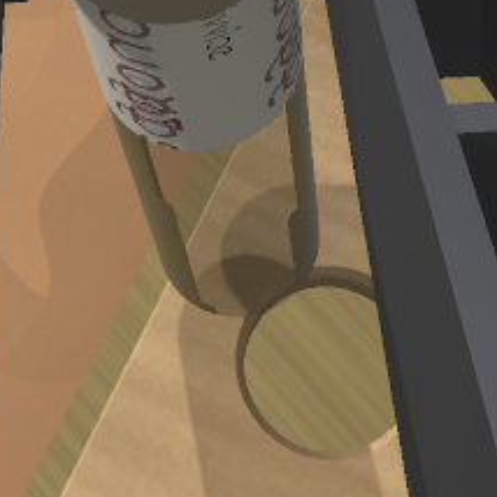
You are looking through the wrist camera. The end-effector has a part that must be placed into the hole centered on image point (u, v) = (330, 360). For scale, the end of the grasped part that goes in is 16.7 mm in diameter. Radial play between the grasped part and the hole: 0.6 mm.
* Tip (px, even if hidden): (239, 239)
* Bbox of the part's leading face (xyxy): [167, 171, 311, 311]
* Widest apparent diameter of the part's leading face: 145 px
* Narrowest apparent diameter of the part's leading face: 139 px
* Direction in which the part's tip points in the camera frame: [0.07, 0.53, 0.84]
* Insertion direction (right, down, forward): [-0.02, 0.49, 0.87]
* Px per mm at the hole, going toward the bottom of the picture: 9.9
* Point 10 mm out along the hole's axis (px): (337, 336)
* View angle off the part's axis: 20°
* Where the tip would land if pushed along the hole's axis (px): (238, 254)
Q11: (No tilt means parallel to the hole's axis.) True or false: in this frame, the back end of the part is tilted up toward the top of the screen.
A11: True
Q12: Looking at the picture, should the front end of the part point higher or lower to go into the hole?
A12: higher
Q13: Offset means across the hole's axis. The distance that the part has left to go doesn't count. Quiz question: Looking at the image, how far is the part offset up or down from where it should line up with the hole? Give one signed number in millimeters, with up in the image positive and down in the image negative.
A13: +11.0 mm
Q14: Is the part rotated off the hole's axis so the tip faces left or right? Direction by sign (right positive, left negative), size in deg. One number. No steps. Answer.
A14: +5
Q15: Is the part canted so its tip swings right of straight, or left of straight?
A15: Right
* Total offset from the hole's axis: 14.6 mm
